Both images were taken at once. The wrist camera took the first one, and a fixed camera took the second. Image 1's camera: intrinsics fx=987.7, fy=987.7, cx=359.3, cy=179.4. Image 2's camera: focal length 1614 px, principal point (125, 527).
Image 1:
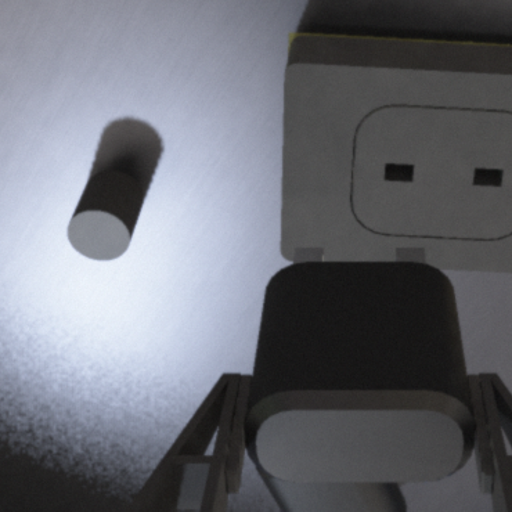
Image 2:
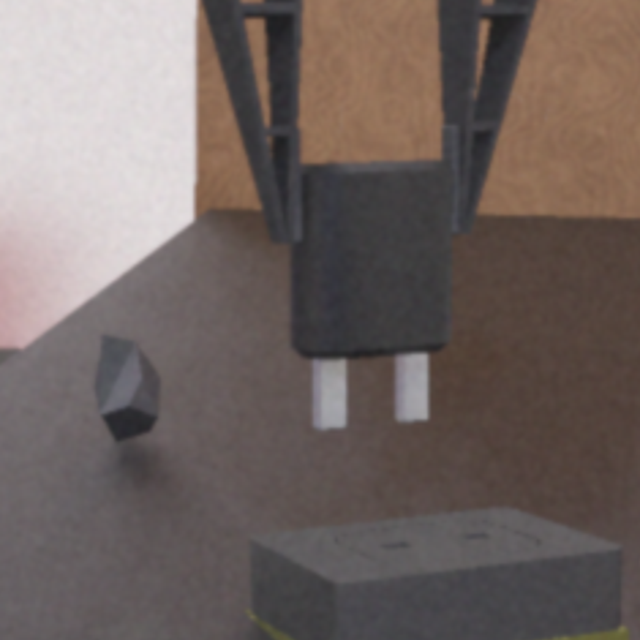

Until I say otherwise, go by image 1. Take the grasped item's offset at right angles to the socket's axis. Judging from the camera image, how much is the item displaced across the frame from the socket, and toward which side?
20.6 mm toward the left
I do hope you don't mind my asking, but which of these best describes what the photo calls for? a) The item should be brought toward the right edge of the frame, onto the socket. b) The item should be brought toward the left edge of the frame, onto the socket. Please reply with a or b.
a
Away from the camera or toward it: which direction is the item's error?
Away from the camera.
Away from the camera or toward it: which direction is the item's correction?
Toward the camera.
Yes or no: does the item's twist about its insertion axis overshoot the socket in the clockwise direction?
No
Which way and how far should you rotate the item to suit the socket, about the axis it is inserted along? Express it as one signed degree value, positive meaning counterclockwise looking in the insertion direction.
-3°
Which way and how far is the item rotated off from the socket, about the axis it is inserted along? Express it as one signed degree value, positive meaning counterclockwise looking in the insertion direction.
+3°
